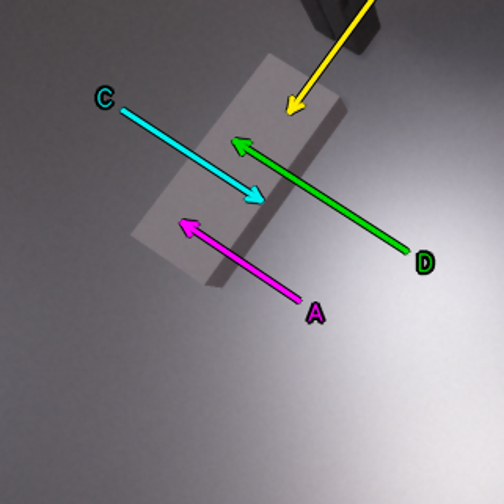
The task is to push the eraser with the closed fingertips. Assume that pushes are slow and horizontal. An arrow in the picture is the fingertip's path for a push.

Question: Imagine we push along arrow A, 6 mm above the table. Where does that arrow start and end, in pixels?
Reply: From (298, 300) to (182, 222)

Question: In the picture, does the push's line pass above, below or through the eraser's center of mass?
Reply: Below it

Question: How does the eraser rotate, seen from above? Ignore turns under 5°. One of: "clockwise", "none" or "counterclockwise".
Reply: clockwise
